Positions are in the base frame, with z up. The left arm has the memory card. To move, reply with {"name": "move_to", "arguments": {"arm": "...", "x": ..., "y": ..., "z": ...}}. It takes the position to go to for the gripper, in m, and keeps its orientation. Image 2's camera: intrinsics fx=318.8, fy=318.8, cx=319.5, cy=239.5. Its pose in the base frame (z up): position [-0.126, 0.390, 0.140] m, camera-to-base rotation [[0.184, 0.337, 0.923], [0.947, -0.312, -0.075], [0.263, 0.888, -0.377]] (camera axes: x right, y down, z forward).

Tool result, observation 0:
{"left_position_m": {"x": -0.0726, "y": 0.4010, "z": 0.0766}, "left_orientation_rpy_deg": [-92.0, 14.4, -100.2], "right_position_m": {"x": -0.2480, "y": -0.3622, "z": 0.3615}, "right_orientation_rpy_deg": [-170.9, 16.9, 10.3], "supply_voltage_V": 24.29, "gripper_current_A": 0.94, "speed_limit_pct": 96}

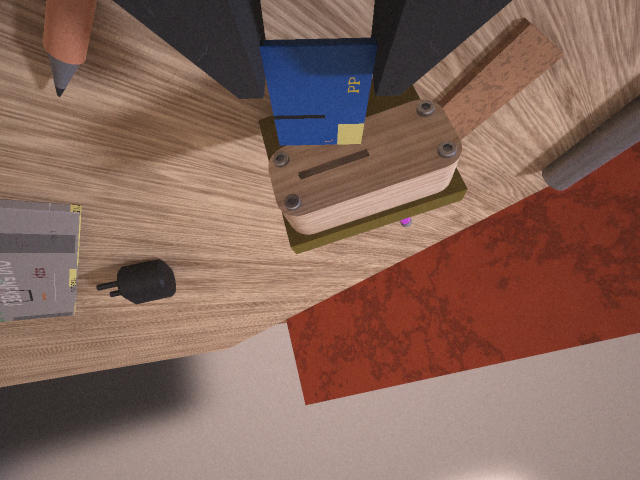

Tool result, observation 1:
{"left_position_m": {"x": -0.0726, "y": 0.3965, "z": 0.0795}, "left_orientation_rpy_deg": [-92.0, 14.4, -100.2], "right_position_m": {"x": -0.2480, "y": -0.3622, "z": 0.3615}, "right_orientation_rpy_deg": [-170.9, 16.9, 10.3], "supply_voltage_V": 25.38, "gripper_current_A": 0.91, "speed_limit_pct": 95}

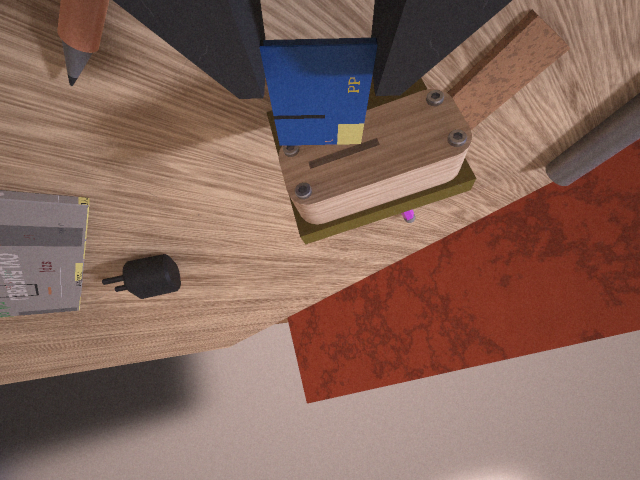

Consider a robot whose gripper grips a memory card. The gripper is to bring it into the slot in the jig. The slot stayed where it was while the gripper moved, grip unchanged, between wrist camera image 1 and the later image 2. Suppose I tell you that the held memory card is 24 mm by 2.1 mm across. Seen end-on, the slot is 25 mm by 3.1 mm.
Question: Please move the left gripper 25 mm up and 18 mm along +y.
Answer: {"name": "move_to", "arguments": {"arm": "left", "x": -0.0726, "y": 0.4145, "z": 0.1045}}

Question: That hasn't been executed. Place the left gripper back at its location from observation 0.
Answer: {"name": "move_to", "arguments": {"arm": "left", "x": -0.0726, "y": 0.4010, "z": 0.0766}}
